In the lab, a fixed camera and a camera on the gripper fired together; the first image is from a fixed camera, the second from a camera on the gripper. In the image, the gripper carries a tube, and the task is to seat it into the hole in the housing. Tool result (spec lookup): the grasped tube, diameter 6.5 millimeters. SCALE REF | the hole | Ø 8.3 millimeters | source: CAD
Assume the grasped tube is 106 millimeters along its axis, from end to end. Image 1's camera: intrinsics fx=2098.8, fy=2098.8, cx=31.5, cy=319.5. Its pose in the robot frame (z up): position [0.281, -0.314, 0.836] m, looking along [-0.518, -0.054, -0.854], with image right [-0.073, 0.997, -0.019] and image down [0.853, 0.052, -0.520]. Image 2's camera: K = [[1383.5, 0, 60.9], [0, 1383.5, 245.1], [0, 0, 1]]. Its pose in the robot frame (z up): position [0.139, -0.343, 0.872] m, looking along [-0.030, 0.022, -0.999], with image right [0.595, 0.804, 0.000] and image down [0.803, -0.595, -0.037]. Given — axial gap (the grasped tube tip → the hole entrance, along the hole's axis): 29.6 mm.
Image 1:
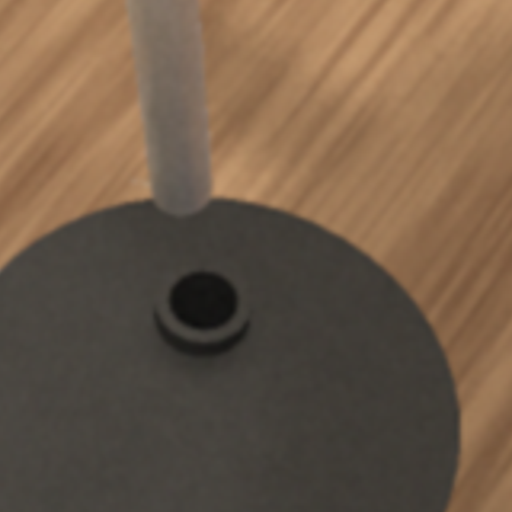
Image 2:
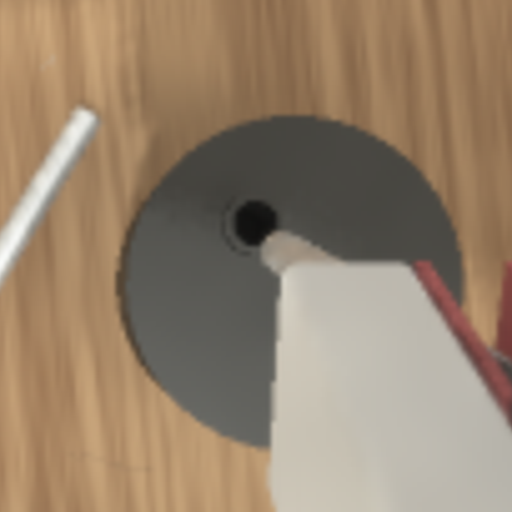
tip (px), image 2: (281, 251)
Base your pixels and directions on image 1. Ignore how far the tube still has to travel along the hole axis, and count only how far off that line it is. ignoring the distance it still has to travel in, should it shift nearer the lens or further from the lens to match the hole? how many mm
further from the lens, 4.9 mm
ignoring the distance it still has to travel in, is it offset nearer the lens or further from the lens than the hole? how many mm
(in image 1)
nearer the lens, 4.9 mm
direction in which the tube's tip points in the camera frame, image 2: [0.00, -0.10, 0.99]
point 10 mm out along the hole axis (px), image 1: (207, 254)
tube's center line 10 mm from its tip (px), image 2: (292, 258)
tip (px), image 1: (181, 188)
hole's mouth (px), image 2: (255, 223)
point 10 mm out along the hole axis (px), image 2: (264, 220)
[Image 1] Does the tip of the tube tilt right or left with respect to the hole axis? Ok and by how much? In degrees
right, 5 deg
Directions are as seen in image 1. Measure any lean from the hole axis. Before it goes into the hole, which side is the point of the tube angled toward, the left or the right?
It's angled toward the right.
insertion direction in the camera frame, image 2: [0.00, 0.04, 1.00]
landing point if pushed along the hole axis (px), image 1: (171, 333)
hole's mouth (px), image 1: (203, 300)
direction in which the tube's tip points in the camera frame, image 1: [0.11, 0.43, 0.90]
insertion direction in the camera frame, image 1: [0.02, 0.52, 0.85]
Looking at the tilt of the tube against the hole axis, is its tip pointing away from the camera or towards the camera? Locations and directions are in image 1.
away
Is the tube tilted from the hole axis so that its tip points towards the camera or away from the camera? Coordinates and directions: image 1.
away
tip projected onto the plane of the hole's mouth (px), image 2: (255, 256)
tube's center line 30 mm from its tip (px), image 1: (165, 31)
